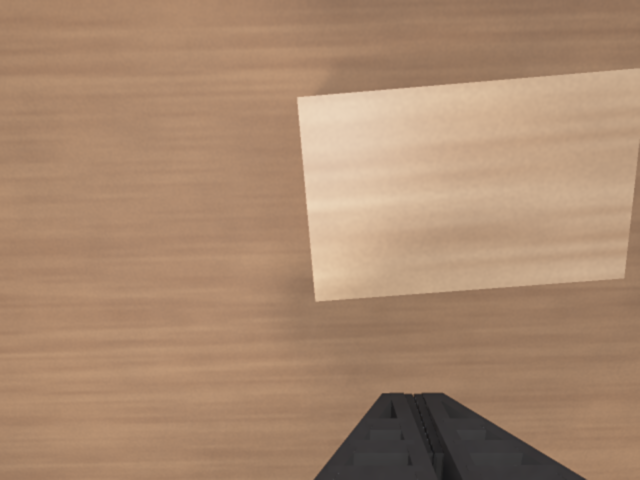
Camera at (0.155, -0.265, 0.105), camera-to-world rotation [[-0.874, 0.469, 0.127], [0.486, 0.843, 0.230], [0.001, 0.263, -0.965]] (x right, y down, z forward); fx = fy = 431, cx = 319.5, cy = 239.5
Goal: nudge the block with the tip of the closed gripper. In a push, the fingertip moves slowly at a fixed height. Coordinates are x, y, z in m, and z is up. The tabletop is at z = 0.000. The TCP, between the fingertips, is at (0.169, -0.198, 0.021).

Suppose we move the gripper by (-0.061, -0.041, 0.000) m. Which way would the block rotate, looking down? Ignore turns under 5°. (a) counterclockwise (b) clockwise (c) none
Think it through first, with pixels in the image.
The push goes from (411, 417) to (606, 119).
In the image, it goes mostly up.
The center of mass is at (440, 179). Projected to the push's height, it's at (444, 181).
The push's line passes right of the center of mass.
Pushing up, right of the center of mass, turns it counterclockwise.
Answer: a

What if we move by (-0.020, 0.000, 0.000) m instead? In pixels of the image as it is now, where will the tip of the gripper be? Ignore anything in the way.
(492, 380)

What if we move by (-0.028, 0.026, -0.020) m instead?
(527, 399)
